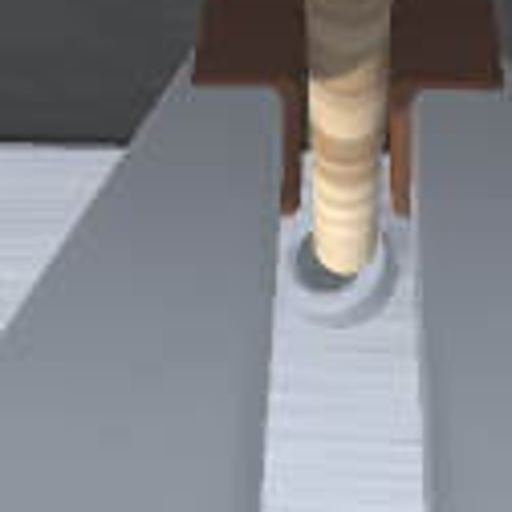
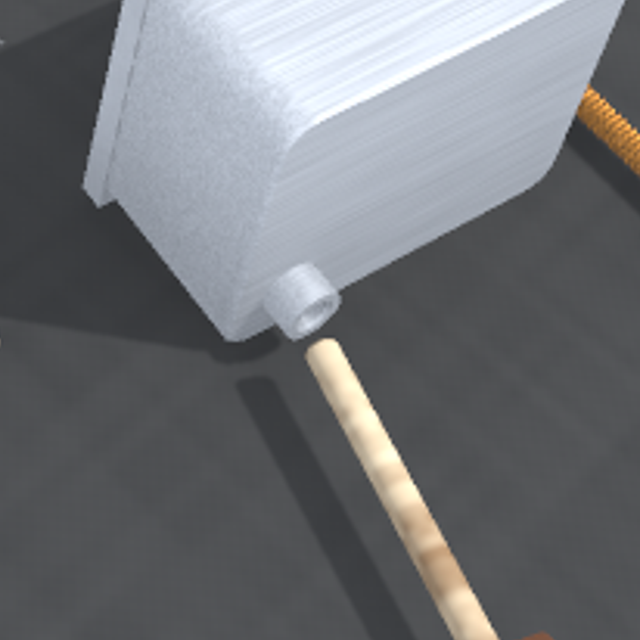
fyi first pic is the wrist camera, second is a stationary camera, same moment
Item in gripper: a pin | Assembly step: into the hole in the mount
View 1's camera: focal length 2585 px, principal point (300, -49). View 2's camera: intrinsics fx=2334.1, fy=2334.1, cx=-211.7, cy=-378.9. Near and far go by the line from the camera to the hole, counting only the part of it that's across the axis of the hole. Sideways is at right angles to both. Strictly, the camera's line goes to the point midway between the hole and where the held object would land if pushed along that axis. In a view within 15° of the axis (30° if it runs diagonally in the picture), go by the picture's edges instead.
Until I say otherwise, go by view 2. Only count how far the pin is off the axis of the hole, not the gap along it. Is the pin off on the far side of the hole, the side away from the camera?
No

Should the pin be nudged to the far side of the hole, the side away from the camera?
Yes

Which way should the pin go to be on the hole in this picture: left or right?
right

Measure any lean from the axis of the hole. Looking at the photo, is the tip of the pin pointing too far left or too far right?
It's pointing too far right.
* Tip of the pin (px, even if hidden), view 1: (345, 244)
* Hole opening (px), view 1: (326, 255)
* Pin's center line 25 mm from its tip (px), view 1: (346, 154)
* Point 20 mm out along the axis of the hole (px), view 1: (268, 193)
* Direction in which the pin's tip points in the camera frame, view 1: [0.01, 0.35, 0.94]
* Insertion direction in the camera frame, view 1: [0.22, 0.33, 0.92]
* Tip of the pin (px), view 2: (319, 346)
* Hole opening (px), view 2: (314, 316)
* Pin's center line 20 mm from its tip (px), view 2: (390, 478)
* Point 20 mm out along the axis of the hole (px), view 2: (410, 433)
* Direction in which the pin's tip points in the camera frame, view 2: [-0.31, -0.66, 0.69]
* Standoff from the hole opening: 3.9 mm
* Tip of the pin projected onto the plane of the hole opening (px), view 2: (301, 324)
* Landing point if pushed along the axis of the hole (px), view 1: (355, 255)

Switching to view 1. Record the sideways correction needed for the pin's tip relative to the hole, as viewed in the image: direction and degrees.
Right, 12°

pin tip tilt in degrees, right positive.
-12
